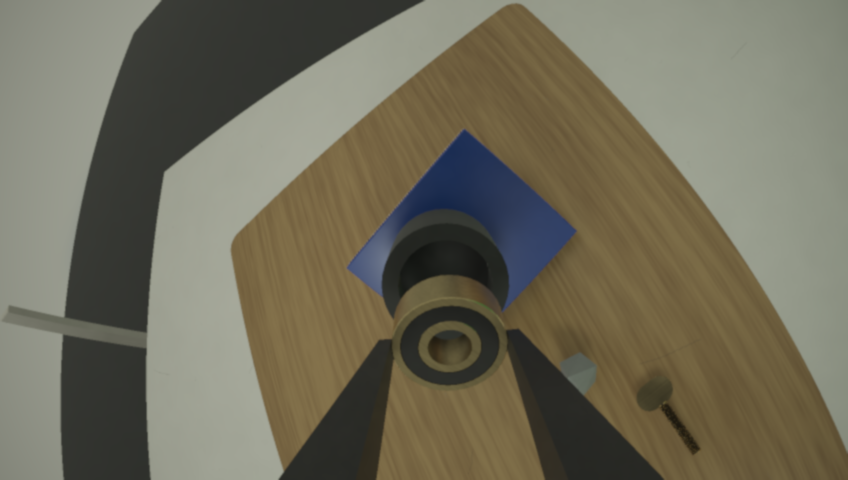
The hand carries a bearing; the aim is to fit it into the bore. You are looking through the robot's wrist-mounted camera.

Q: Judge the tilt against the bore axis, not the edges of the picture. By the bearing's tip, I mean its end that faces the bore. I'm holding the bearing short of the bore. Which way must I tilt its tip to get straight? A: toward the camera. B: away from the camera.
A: B
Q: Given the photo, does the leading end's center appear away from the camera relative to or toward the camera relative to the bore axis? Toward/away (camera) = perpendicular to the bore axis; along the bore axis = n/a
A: Away
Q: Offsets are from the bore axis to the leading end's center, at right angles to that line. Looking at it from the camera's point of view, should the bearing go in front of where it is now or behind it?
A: front
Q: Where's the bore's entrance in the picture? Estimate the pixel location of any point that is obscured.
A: (445, 286)
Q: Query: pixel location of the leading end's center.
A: (448, 323)
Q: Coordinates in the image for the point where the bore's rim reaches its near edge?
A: (441, 240)
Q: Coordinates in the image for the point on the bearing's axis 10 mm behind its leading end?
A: (449, 340)
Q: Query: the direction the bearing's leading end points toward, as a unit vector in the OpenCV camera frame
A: [0.01, -0.39, 0.92]
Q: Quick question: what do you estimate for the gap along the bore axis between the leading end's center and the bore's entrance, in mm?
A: 26.6 mm
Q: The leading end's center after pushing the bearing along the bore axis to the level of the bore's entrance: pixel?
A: (446, 296)
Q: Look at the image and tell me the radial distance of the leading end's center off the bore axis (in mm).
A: 4.1 mm
